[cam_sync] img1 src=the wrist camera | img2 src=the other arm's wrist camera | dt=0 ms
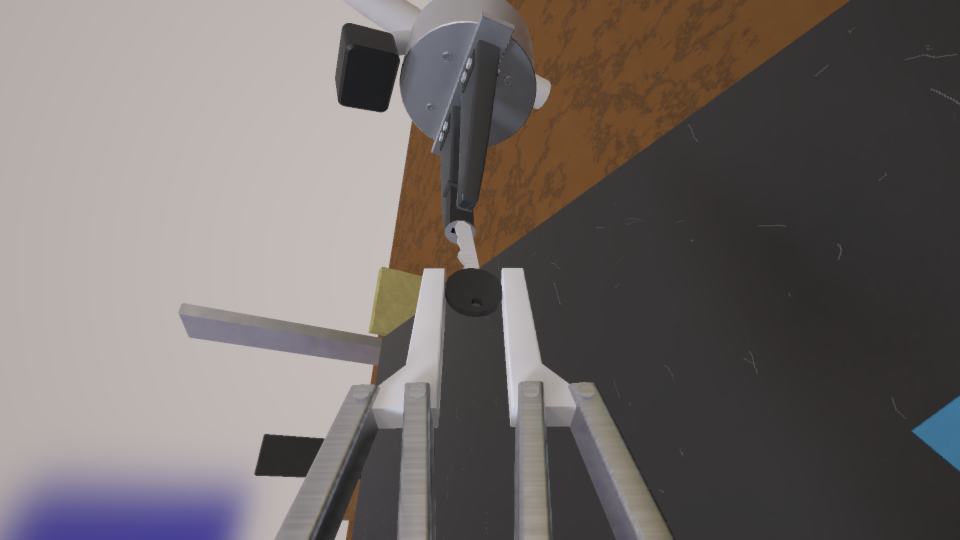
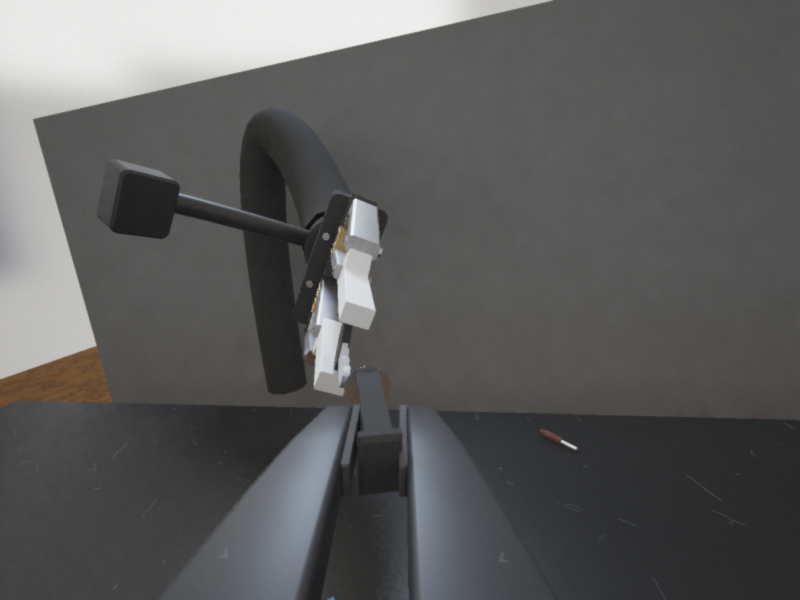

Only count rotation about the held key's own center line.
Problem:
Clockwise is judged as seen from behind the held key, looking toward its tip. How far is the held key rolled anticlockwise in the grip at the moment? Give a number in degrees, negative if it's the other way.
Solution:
-7

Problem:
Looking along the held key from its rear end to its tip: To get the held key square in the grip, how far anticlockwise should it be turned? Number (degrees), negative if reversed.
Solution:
7

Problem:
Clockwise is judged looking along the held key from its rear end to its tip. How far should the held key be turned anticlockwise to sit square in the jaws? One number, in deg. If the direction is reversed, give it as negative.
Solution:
7

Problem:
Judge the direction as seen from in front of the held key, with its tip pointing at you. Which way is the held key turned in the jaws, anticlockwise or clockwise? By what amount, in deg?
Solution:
7 degrees anticlockwise
